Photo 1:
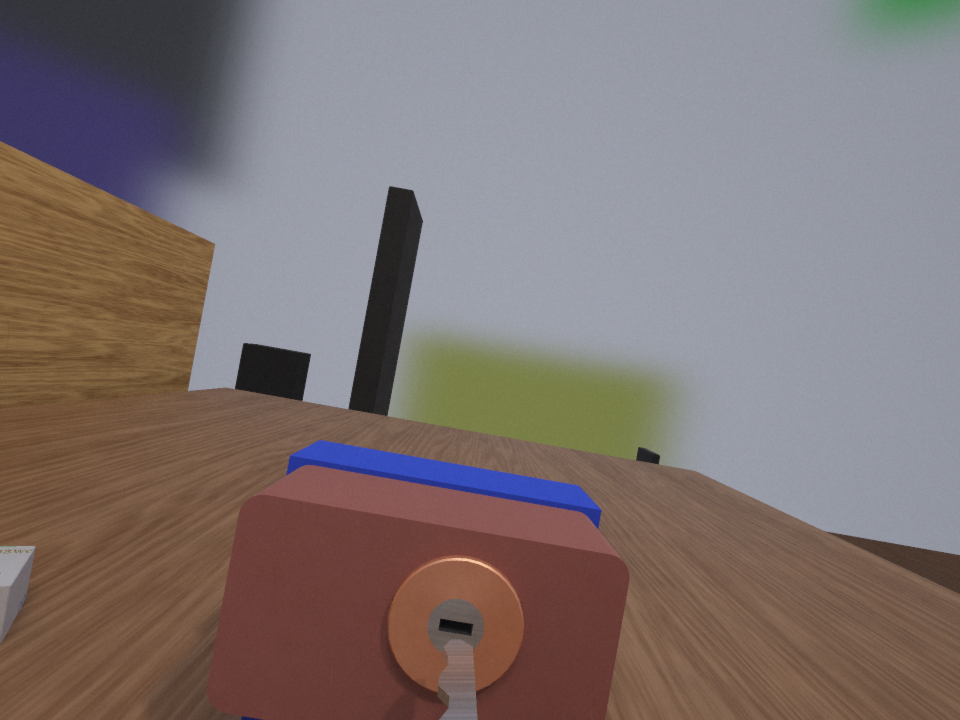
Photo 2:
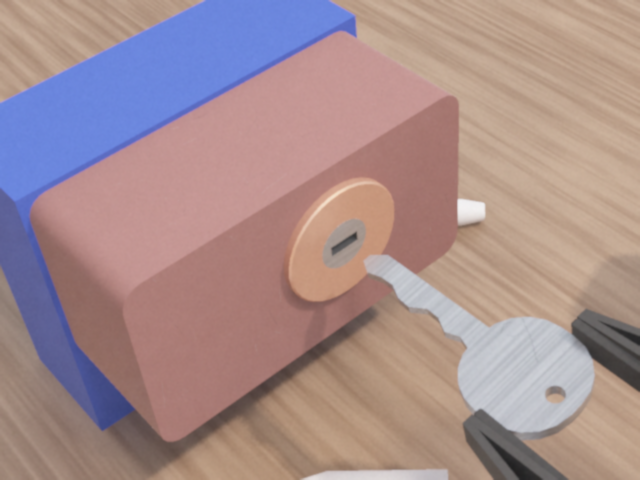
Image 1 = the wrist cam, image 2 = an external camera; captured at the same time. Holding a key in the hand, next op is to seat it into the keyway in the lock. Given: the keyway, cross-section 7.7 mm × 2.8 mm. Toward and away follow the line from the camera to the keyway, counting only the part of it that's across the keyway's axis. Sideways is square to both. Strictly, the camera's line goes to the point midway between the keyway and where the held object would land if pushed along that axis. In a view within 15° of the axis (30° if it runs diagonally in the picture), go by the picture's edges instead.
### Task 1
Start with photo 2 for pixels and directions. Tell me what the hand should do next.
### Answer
Turn the key 9.0° clockwise, as seen from its tail end. Then slide it straight in.

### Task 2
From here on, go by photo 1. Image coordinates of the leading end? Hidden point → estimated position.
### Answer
[455, 644]

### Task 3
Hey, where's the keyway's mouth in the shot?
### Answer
[455, 627]

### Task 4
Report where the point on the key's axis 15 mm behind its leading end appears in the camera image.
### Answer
[456, 686]

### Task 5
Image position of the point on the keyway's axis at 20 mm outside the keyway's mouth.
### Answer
[453, 677]

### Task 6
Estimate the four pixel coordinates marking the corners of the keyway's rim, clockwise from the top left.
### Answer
[440, 618], [473, 623], [471, 636], [438, 630]

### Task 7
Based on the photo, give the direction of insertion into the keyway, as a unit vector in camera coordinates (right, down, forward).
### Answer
[-0.03, 0.01, 1.00]

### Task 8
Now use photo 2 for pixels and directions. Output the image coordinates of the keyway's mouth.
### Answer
[344, 243]

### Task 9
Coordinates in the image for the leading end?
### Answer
[367, 260]

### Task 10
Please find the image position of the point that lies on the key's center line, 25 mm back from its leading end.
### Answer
[449, 321]

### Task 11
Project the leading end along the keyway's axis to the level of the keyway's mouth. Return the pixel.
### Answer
[344, 243]

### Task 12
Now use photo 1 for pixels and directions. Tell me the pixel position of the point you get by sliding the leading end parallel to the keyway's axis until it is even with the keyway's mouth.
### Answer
[456, 627]
